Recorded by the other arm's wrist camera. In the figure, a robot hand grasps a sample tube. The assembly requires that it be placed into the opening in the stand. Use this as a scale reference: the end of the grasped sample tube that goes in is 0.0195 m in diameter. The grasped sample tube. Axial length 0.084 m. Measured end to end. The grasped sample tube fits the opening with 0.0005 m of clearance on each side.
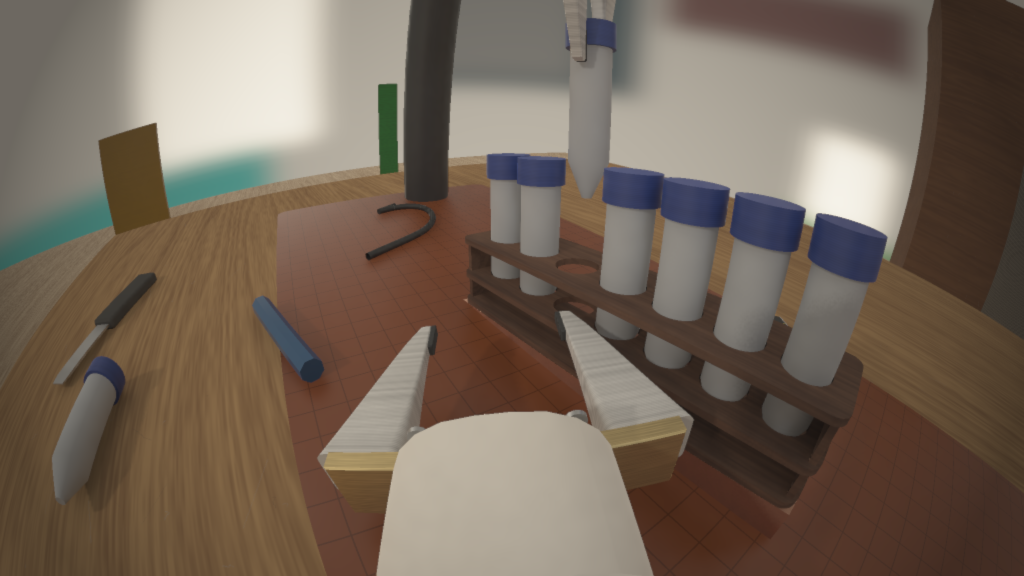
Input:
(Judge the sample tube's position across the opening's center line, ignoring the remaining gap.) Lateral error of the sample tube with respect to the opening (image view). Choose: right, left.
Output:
Right
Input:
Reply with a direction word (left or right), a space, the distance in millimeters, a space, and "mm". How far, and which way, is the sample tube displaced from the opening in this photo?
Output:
right 2.4 mm
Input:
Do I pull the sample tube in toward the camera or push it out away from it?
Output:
Pull it in toward the camera, 17.5 mm.
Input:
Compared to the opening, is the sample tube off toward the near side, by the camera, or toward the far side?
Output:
Toward the far side, 17.5 mm.
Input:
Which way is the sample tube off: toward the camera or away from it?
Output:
Away from the camera, 17.5 mm.
